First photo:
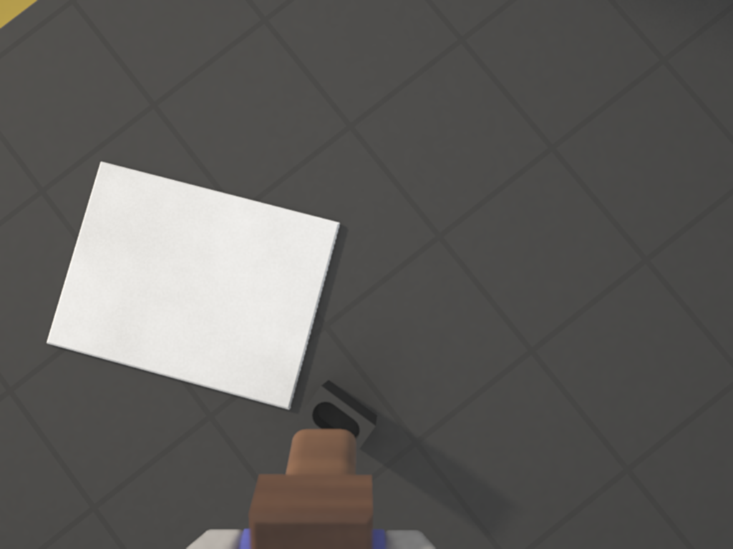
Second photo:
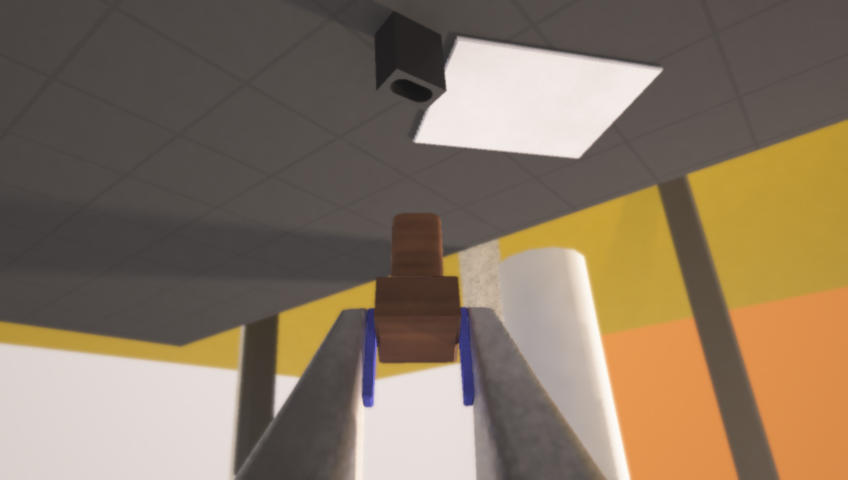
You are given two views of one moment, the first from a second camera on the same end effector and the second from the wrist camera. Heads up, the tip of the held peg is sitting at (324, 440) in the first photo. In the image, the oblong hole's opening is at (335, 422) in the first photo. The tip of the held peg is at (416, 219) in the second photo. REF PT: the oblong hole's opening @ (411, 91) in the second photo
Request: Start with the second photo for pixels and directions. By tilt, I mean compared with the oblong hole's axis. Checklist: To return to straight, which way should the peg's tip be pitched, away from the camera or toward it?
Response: The tip should be pitched 20° toward the camera.

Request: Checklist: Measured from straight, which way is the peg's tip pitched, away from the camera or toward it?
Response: The tip is pitched 20° away from the camera.

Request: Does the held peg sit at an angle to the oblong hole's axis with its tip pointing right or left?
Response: right

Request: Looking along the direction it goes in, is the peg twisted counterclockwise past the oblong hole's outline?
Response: Yes.

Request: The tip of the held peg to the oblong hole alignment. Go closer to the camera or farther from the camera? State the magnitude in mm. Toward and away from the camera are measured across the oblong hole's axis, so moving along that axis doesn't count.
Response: 2 mm closer
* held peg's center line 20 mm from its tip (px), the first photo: (319, 492)
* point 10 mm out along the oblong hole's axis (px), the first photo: (333, 427)
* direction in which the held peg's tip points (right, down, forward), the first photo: [-0.01, -0.26, 0.97]
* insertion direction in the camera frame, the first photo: [0.03, 0.08, 1.00]
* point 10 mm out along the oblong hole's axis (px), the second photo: (413, 116)
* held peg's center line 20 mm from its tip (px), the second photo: (417, 272)
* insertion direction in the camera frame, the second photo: [-0.06, -0.91, 0.40]
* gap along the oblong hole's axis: 45 mm
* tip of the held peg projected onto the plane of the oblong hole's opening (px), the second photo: (408, 95)
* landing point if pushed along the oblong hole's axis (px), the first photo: (339, 415)

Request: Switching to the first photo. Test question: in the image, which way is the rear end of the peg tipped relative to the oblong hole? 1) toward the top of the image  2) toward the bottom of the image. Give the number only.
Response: 2

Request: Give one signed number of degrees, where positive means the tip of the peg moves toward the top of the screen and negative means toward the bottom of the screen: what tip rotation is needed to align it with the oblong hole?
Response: -20
